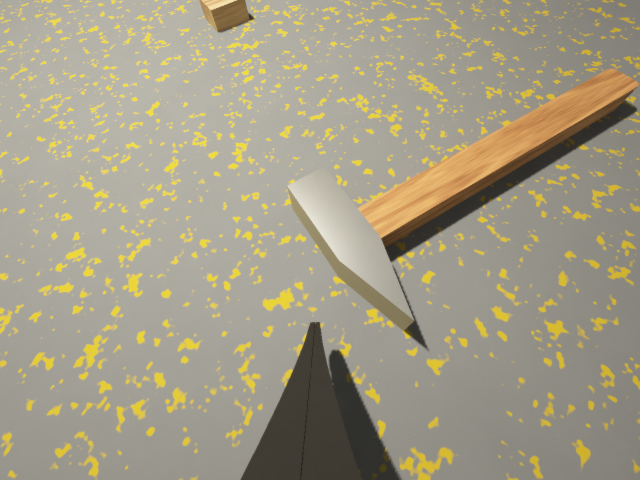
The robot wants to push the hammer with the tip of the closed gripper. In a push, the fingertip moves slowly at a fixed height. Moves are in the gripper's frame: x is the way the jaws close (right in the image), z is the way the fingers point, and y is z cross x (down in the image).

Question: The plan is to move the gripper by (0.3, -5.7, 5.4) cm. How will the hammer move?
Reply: It slides, and turns clockwise by about 10° (seen from above).
